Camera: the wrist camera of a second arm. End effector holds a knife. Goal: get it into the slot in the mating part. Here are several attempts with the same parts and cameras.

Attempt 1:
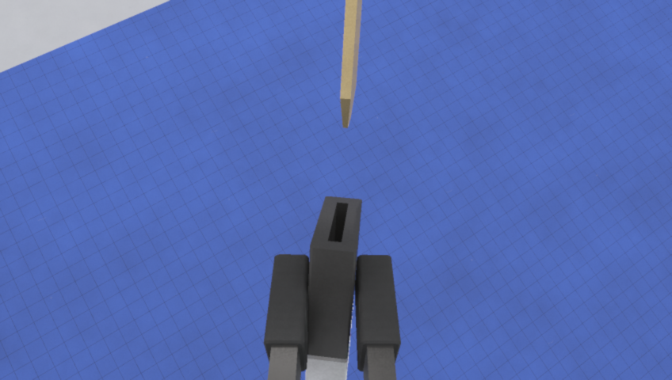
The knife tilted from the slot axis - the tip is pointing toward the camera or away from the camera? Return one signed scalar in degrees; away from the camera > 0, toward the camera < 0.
0

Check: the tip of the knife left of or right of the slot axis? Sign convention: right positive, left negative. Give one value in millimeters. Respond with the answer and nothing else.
0.4

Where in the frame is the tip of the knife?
(346, 122)

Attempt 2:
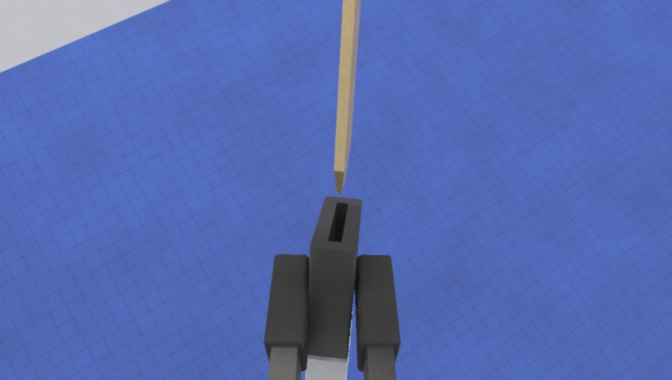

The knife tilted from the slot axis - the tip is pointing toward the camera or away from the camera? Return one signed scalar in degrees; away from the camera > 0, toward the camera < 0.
0

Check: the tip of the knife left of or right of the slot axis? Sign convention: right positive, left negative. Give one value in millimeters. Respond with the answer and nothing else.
0.0

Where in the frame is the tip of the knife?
(341, 185)

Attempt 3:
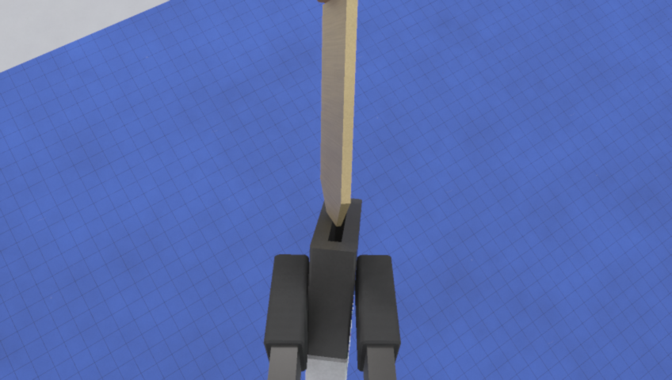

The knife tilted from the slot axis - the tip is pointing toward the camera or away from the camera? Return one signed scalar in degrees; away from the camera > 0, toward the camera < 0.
-6

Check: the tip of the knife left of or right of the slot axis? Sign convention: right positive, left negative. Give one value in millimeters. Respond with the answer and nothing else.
-1.6

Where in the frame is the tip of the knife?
(333, 218)

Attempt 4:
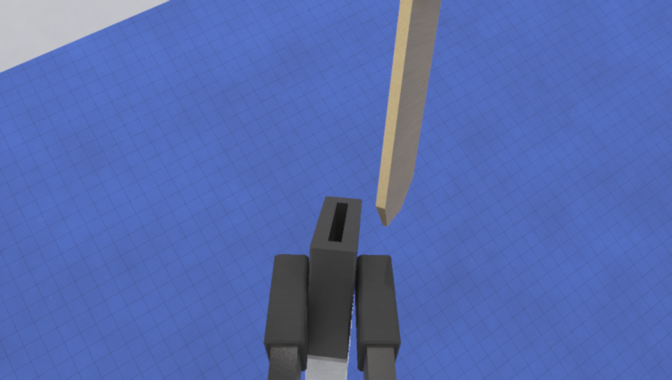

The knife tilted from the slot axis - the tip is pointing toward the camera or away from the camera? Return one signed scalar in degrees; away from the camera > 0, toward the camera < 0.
3

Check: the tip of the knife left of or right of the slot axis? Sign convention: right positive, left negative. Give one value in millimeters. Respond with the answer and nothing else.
14.0

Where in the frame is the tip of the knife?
(392, 217)

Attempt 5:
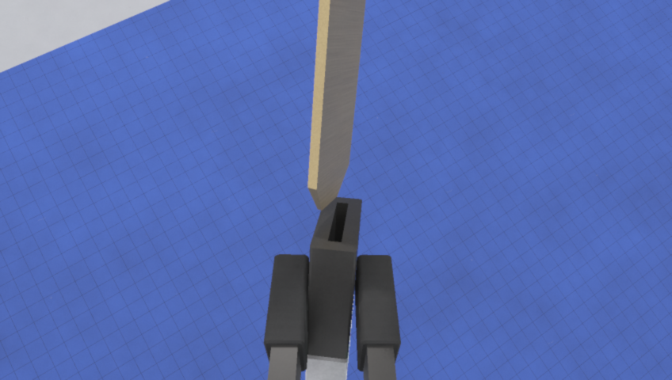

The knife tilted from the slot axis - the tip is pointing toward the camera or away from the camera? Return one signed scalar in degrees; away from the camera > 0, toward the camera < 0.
0

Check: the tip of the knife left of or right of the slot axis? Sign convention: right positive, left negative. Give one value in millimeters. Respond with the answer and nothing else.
-3.3

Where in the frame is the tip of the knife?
(327, 202)

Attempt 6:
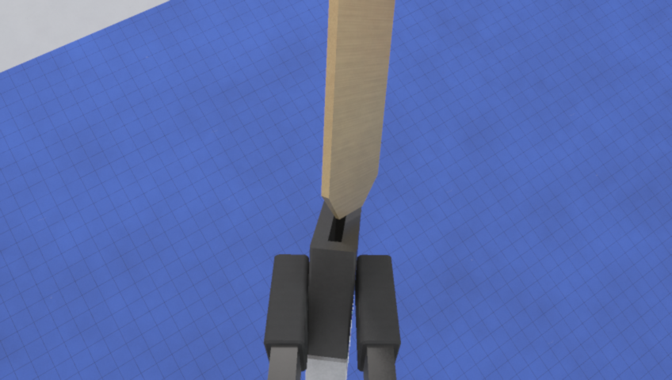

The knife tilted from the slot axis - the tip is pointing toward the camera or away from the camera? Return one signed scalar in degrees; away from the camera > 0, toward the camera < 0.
1

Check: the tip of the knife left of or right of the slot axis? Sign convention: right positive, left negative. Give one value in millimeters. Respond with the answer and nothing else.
2.6

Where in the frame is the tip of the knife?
(349, 211)
